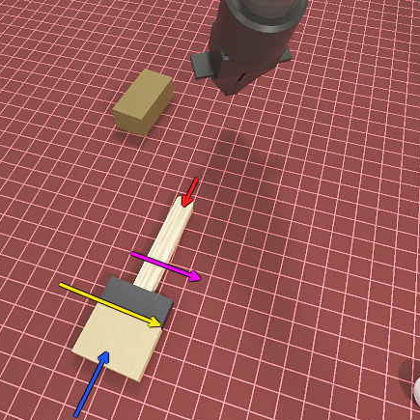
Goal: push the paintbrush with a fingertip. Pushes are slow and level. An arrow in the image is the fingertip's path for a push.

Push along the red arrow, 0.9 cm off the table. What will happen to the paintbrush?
It slides along with almost no turn.
